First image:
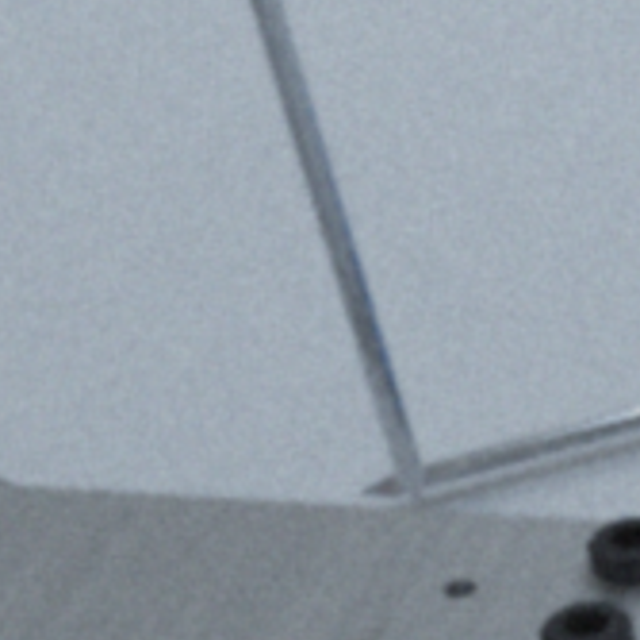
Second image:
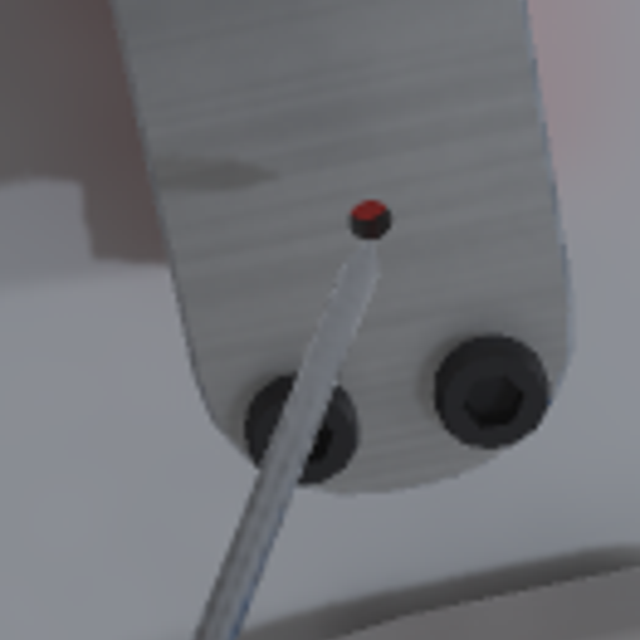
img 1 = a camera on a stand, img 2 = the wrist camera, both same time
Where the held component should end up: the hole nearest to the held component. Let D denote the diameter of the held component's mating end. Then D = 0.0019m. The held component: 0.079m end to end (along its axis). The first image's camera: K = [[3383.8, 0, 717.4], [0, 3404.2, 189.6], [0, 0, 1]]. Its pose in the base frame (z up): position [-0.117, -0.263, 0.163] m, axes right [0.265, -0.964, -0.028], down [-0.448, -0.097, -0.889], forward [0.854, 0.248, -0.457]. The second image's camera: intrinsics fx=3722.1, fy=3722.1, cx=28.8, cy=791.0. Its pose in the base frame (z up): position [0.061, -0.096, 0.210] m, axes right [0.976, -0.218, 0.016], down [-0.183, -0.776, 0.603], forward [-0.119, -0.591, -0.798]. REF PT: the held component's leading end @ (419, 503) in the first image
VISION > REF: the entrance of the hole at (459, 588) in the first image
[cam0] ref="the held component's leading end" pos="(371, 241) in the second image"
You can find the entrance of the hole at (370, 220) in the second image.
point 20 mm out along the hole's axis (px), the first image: (417, 327)
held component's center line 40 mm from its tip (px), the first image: (277, 38)
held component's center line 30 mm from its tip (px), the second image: (246, 559)
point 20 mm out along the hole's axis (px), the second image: (401, 392)
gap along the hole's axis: 6.6 mm
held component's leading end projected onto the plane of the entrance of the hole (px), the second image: (361, 189)
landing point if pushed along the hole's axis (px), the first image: (432, 588)
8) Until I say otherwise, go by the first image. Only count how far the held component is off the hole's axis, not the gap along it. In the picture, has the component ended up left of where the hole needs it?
Yes
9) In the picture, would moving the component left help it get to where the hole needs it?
No
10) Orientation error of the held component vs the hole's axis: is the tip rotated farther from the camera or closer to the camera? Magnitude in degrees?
farther, 15°
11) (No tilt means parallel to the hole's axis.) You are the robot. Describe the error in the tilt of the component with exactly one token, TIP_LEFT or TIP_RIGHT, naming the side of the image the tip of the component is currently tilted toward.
TIP_RIGHT
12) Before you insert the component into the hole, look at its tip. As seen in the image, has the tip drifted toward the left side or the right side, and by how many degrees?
The right side, 5 degrees
